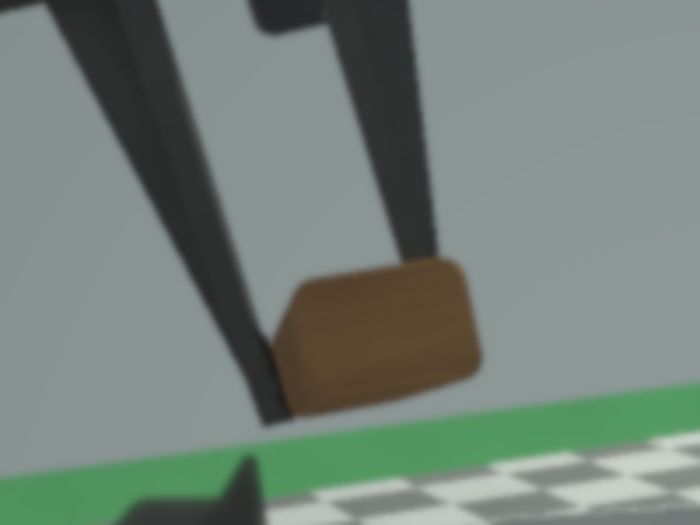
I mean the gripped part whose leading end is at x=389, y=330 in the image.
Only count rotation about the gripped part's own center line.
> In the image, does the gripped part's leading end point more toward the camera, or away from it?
toward
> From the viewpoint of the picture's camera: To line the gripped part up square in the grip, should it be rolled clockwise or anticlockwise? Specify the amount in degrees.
anticlockwise, 5.0°
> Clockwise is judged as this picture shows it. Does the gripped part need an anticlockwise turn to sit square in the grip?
yes
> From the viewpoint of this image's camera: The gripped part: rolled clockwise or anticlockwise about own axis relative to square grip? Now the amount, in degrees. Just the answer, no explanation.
clockwise, 5.0°
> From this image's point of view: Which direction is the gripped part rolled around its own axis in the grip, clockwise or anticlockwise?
clockwise
